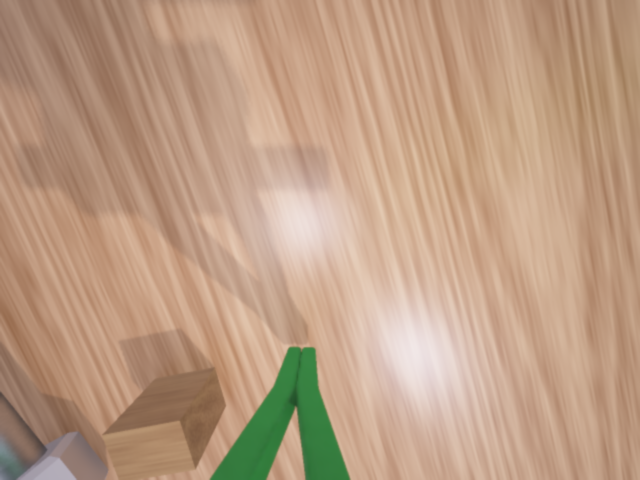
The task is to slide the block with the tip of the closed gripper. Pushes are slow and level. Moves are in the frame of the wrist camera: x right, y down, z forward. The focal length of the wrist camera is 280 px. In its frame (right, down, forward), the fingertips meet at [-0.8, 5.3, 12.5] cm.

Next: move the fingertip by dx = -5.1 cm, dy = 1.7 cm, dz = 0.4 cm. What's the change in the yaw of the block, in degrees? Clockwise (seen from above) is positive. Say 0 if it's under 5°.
-20
